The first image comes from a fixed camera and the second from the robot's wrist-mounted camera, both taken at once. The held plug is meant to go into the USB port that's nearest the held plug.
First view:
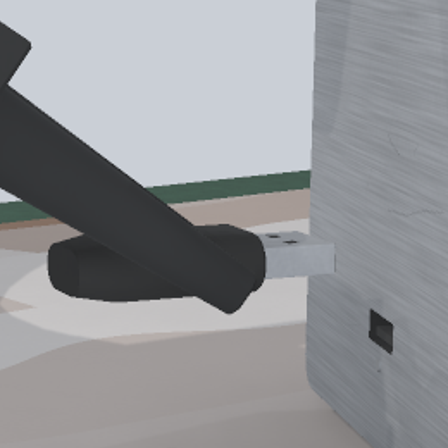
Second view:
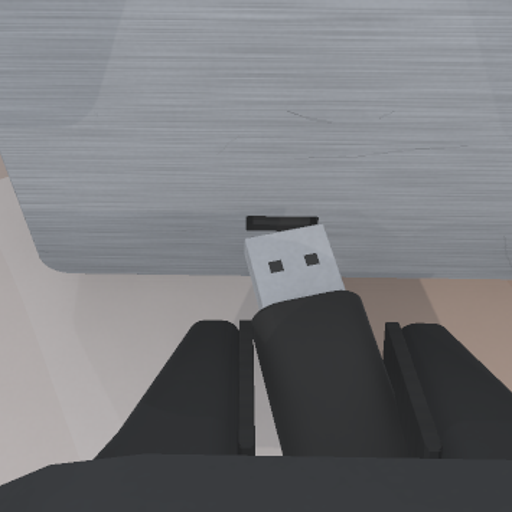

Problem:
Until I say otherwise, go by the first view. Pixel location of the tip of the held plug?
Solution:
(316, 252)
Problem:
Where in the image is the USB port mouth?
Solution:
(380, 331)
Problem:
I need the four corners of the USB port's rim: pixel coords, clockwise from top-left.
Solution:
(370, 307), (393, 324), (392, 356), (368, 338)
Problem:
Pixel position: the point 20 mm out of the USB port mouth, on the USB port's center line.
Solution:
(249, 335)
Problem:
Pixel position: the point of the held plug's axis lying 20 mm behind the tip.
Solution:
(192, 260)
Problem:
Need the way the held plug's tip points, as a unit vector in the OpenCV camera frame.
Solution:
[0.91, -0.09, 0.41]
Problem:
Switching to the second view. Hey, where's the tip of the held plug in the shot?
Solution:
(283, 237)
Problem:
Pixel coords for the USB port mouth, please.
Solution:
(281, 223)
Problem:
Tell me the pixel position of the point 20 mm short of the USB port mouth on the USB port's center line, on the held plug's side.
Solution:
(284, 333)
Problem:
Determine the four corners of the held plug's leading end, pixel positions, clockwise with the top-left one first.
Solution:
(244, 237), (323, 222), (320, 238), (243, 252)
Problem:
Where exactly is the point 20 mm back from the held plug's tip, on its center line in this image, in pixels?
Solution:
(320, 362)
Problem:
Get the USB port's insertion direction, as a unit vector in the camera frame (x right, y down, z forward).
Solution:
[0.02, -0.78, 0.62]
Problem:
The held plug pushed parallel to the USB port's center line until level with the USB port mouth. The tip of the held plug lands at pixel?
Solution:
(281, 182)
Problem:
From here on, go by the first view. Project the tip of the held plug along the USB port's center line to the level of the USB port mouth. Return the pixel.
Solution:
(382, 250)
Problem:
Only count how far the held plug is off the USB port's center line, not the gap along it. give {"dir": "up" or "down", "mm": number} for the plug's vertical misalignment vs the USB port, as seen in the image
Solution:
{"dir": "up", "mm": 12}
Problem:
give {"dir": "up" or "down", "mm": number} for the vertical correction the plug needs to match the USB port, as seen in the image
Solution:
{"dir": "down", "mm": 12}
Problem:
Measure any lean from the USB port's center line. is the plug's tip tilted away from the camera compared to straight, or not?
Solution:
yes
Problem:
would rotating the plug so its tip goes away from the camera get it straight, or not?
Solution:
no
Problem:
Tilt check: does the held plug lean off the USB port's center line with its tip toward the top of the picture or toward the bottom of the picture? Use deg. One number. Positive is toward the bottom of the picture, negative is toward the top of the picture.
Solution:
-3
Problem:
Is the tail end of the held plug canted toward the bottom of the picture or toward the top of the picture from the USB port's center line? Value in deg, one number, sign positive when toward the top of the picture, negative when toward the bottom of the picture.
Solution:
-3
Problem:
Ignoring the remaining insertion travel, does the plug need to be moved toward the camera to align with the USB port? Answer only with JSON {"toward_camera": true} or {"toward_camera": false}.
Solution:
{"toward_camera": false}
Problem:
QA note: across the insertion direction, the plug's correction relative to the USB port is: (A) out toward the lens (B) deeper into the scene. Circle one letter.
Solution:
B
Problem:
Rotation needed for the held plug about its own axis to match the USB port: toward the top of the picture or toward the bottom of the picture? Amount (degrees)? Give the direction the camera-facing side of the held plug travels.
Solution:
0 degrees
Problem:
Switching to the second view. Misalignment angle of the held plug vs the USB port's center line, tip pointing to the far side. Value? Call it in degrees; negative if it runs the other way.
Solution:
-1
